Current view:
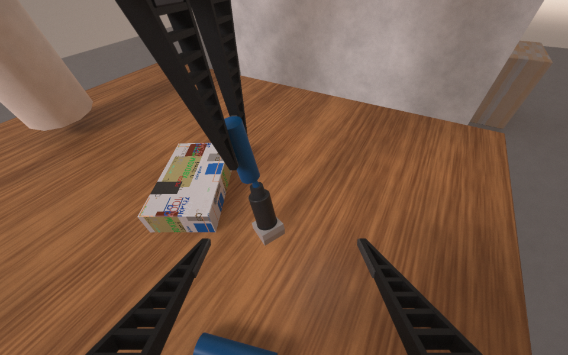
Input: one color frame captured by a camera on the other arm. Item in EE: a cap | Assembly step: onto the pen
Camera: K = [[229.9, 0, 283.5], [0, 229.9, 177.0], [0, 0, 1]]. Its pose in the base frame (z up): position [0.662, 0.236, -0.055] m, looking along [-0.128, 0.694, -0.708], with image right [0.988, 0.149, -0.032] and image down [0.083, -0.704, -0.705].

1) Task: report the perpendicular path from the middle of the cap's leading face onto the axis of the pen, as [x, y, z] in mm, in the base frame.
[2.5, -0.1, 0.5]
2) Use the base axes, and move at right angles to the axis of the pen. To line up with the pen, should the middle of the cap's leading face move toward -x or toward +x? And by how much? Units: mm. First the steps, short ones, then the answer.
Move to the right ≈ 2.2 mm, along [0.90, 0.43, 0.08]
Move further from the camera ≈ -1.2 mm, along [-0.40, 0.88, -0.25]
x: 2.2 × 0.9 + -1.2 × -0.4 = 2.5 mm
Final answer: 2.5 mm +x
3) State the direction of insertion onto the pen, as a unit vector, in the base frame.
[0.18, -0.20, -0.96]
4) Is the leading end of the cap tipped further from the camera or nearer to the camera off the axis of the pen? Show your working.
Leading end at (250, 176)
30 mm back along its center line: (237, 143)
If it were straight, that would be at (238, 138)
The difference has a component of 3.5 px nearer to the camera
At about 0.55 px/mm, that's 3.5 / 0.55 = 6.4 mm
Its rear end leans asin(6.4 / 30) = 12° that way, so its leading end points further from the camera
Final answer: further
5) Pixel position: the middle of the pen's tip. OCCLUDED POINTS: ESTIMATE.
(254, 179)
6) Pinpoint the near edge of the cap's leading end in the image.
(252, 183)
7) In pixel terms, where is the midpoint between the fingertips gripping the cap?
(240, 158)
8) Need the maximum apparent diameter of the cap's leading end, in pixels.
20
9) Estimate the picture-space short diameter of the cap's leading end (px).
13
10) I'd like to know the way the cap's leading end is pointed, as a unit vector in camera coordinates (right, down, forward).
[0.16, 0.70, 0.70]
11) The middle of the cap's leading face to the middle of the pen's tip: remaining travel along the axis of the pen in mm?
2.3 mm
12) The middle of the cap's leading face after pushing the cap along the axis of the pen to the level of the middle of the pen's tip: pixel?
(251, 179)
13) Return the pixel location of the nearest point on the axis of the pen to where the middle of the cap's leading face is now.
(253, 176)
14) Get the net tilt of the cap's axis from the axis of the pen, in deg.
13
